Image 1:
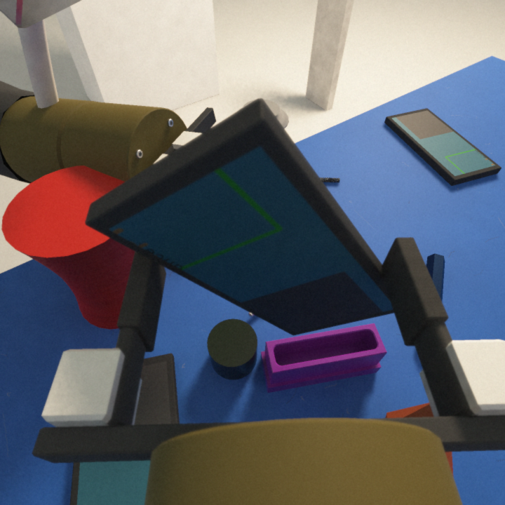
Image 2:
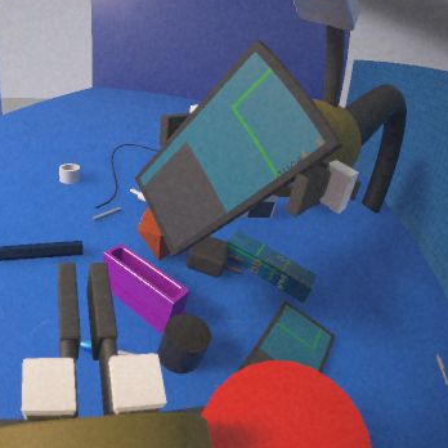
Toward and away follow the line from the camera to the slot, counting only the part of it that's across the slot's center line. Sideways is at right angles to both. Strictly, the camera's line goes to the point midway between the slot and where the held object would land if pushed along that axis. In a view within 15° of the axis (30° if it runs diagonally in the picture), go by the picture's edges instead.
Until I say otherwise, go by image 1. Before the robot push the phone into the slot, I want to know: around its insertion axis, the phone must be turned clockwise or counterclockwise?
Counterclockwise
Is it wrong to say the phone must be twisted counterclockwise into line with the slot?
No
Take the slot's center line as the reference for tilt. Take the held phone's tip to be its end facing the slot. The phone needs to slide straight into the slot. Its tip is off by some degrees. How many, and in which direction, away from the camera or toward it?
24 degrees, away from the camera.
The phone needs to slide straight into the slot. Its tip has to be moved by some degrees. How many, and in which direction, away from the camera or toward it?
24 degrees, toward the camera.
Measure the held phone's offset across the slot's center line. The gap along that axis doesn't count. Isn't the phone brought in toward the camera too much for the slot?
Yes
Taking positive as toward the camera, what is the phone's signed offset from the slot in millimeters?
+2 mm
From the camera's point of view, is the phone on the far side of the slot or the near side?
The near side
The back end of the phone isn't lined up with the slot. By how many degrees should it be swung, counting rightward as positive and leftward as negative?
+26°
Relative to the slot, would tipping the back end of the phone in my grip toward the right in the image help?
Yes
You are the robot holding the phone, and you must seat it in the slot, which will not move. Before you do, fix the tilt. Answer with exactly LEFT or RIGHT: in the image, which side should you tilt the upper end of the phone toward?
RIGHT
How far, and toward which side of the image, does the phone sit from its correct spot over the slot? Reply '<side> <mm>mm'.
right 2mm
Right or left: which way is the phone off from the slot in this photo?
It's off to the right.
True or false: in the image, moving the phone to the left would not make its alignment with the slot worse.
True
